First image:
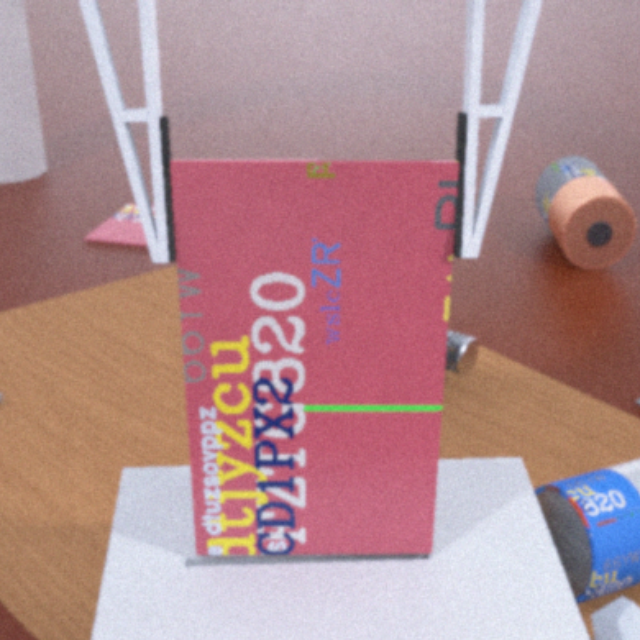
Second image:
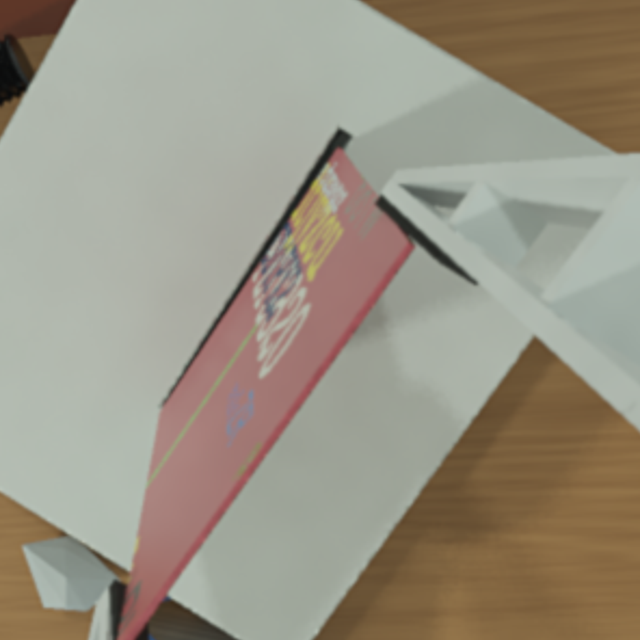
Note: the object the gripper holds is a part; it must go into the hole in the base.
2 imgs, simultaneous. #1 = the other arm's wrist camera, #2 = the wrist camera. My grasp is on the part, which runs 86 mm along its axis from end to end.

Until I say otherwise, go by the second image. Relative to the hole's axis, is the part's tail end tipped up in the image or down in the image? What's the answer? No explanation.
Down

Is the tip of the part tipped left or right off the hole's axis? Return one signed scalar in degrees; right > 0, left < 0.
-3

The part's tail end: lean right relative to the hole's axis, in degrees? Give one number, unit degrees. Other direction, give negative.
3

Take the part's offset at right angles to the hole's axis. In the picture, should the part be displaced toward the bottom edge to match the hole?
No

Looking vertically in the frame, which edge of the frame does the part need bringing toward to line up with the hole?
The top edge

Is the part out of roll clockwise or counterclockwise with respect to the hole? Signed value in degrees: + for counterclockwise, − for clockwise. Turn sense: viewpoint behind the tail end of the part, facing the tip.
-1
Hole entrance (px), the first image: (307, 558)
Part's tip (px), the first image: (314, 553)
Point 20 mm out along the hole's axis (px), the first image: (306, 483)
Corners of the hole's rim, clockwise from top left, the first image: (185, 558), (427, 551), (429, 558), (184, 565)
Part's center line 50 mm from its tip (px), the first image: (314, 344)
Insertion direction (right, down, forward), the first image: [0.00, 0.80, 0.60]
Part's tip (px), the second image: (247, 285)
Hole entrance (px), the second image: (253, 276)
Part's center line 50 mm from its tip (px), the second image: (251, 367)
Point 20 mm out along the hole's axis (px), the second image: (249, 297)
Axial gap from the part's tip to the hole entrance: 1.3 mm
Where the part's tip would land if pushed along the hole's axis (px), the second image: (248, 284)
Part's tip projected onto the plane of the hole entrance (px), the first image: (314, 558)
